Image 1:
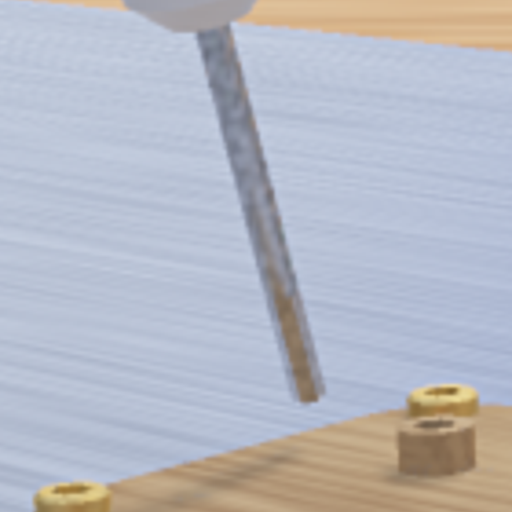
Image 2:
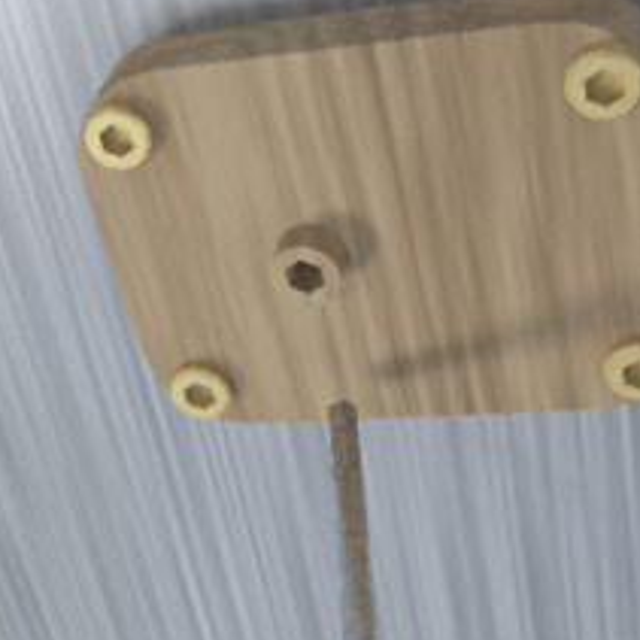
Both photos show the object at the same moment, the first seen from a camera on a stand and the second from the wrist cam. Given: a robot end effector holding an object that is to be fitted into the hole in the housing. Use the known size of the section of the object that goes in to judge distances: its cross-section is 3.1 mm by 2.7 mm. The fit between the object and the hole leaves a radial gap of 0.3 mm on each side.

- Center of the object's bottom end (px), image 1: (309, 398)
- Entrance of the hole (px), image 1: (435, 424)
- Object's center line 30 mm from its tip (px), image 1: (224, 74)
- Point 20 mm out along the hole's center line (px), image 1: (420, 191)
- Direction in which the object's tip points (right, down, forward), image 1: [0.22, 0.86, 0.47]
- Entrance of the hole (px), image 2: (304, 277)
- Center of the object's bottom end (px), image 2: (342, 411)
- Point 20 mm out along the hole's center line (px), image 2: (258, 419)
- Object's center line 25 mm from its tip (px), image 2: (356, 595)
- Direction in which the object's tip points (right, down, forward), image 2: [0.03, -0.61, 0.79]
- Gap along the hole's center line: 0.4 mm
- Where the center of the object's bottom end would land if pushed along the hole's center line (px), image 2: (342, 408)
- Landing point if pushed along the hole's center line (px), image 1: (310, 403)
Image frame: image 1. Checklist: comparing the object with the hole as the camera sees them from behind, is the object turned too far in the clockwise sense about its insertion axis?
Yes
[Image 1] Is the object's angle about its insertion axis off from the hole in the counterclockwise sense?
No.
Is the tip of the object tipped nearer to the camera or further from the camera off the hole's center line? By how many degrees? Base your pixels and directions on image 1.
Further, 8 degrees
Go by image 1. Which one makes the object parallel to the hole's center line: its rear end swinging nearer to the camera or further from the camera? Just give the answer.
Further
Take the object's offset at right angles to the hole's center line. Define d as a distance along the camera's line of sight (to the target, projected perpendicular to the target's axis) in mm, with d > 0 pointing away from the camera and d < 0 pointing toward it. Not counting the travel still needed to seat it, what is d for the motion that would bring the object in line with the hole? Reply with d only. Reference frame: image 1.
-11.5
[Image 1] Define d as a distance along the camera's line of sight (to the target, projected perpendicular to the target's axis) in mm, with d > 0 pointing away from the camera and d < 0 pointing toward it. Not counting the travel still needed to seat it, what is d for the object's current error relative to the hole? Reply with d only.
11.5
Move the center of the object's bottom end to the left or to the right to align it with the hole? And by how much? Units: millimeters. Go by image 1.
Right, 10.7 mm
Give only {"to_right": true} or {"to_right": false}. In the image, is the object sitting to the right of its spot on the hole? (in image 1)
{"to_right": false}
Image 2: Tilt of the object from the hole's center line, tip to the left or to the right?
Left
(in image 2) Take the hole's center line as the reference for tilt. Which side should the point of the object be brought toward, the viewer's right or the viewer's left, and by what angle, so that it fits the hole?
The viewer's right, 12°
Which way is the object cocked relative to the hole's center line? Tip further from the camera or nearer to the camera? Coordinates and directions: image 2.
Further
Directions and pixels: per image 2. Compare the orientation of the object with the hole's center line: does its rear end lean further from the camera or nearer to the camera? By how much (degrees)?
Nearer, 5 degrees
